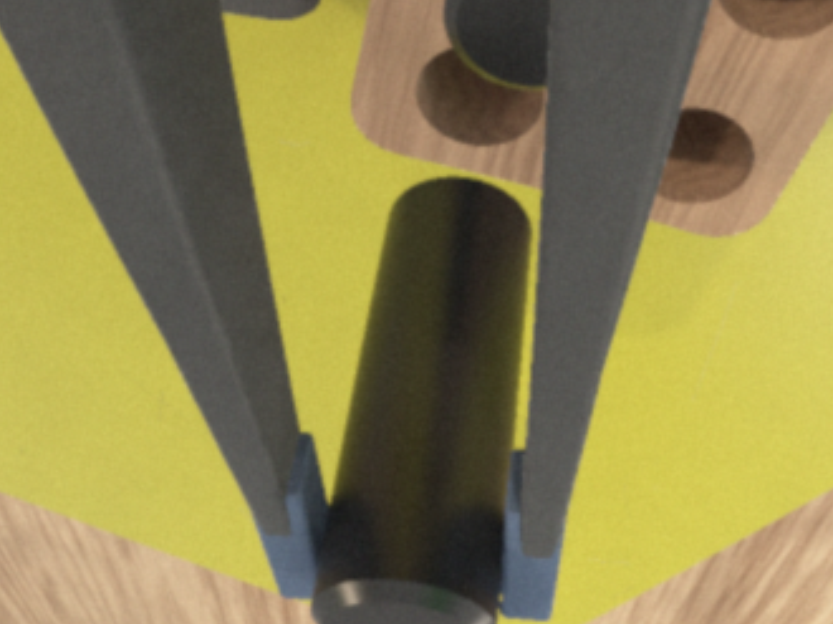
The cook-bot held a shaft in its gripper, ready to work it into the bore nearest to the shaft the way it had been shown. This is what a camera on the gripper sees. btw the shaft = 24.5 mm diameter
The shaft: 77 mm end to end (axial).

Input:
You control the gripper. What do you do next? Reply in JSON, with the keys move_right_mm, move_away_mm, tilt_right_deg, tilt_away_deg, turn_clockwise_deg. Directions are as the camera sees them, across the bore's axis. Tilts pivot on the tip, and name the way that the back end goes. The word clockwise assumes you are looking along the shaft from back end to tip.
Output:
{"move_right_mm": -0.1, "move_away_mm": 0.0, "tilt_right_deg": 0, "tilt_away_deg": -1, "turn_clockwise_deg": 0}

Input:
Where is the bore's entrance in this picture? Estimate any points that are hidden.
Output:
[479, 96]

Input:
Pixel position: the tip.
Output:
[460, 222]

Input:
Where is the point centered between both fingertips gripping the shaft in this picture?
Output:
[417, 579]

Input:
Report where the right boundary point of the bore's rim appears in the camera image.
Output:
[543, 106]

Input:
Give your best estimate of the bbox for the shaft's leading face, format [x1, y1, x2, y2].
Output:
[401, 177, 521, 264]

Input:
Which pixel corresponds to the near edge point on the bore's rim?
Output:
[487, 44]

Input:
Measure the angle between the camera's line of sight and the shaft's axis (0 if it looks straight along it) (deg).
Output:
43 degrees

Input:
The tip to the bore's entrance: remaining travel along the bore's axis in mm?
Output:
38 mm

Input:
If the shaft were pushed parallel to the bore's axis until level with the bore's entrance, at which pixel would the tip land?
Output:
[479, 96]

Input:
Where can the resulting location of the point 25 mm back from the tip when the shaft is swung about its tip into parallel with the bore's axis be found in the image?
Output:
[445, 329]
